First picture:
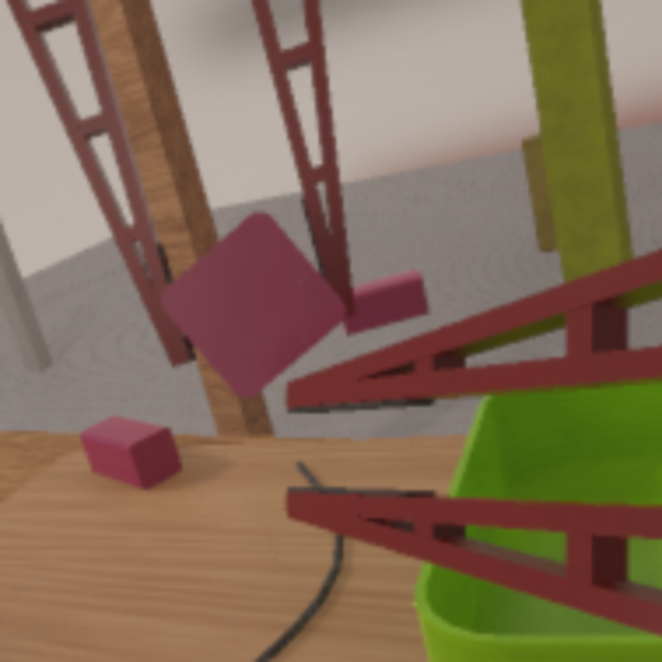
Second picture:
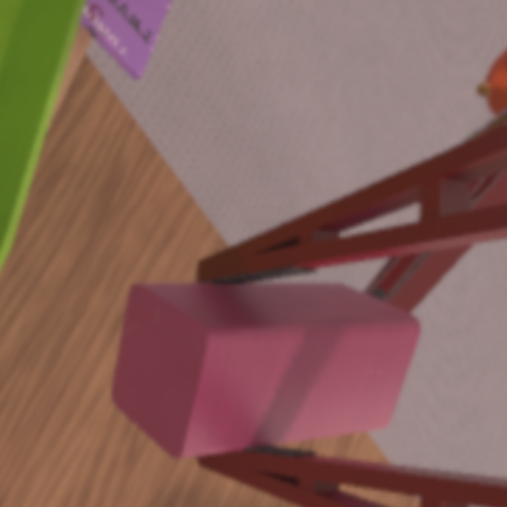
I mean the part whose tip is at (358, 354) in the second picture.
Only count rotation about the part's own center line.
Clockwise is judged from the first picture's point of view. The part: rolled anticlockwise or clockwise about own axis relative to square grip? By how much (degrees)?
Anticlockwise, 24°

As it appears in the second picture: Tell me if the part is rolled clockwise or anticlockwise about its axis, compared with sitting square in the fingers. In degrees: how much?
Clockwise, 24°

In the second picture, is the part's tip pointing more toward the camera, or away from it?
Away
